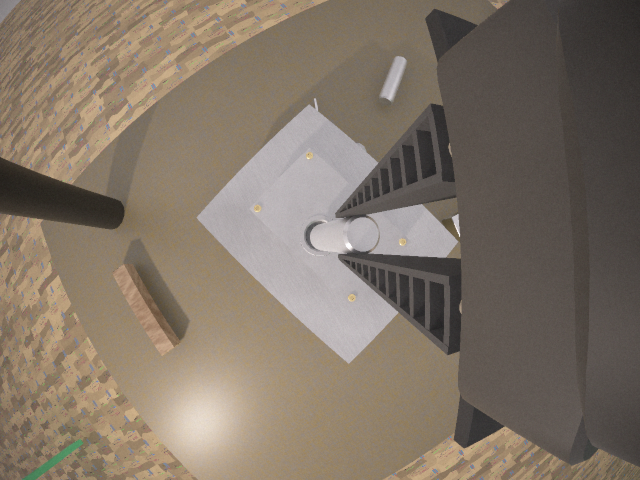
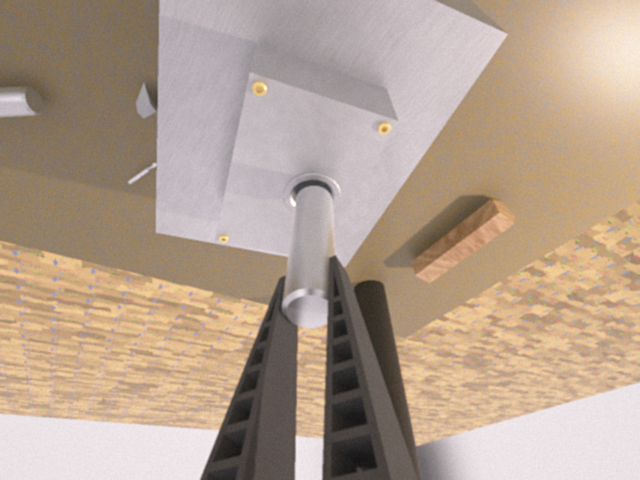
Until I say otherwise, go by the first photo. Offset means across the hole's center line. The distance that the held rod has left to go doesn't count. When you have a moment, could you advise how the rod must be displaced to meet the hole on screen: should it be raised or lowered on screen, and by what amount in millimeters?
Raised, 1.9 mm

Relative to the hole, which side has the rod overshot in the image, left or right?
Right

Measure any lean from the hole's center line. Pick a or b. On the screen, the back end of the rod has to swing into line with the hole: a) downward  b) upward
b

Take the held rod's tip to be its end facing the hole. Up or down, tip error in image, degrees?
Up 3°

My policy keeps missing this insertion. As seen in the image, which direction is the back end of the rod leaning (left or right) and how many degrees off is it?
Right, 14 degrees

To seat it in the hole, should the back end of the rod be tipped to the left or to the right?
left
